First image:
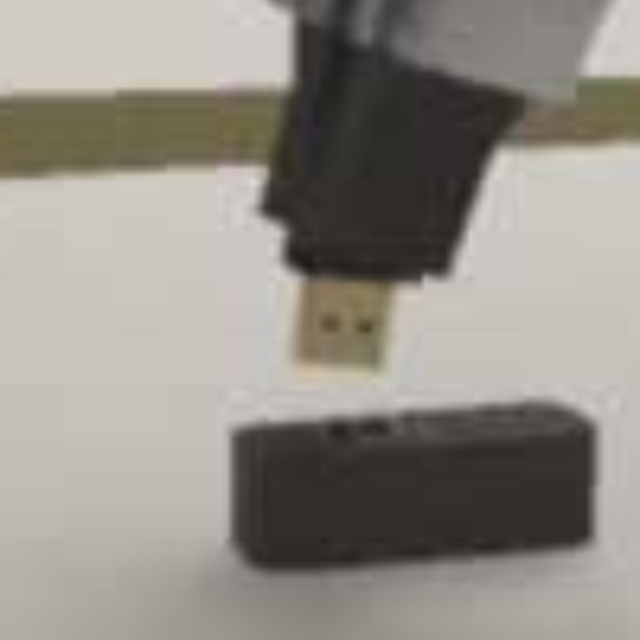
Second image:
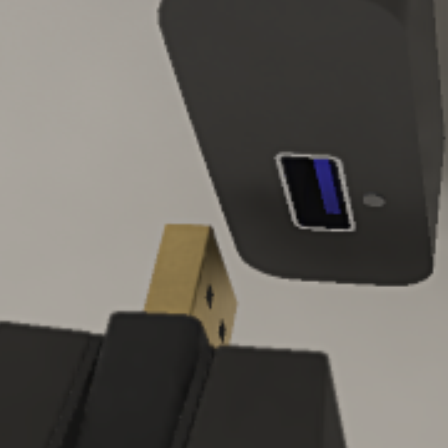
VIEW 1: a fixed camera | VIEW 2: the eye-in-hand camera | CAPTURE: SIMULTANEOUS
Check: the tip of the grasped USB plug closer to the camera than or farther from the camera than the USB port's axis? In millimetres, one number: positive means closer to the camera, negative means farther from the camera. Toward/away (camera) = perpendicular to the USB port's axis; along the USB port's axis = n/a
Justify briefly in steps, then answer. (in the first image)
The first image: leading end at [335, 363], USB port at [373, 431]
The second image: leading end at [202, 263], USB port at [316, 193]
Let g be the gap along the axis, d the offset away from the first image's camera, and s the offset to the right in the first image
s ≈ -5.1 mm
In the first image it looks 9.1 mm out along the axis: 0.97 g + 0.23 d = 9.1
In the second image it looks -9.5 mm across the axis (right is positive): -1.0 d + 0.08 s = -9.5
Solving: g = 7.2 mm, d = 9.1 mm
So: -9.1
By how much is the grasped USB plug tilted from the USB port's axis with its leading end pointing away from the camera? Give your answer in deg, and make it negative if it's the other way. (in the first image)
-1
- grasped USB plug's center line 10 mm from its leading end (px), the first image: [347, 290]
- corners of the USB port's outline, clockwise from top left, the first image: [321, 430], [413, 423], [424, 431], [332, 439]
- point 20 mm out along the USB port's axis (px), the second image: [288, 390]
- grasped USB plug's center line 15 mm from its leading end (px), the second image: [173, 398]
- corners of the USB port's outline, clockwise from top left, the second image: [279, 154], [336, 158], [351, 229], [298, 226]
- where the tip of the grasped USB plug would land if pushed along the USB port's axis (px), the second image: [215, 198]
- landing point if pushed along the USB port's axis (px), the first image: [335, 416]
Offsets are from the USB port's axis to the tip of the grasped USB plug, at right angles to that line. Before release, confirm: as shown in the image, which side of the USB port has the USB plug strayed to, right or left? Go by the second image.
Left
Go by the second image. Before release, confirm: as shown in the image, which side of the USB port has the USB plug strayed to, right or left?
Left
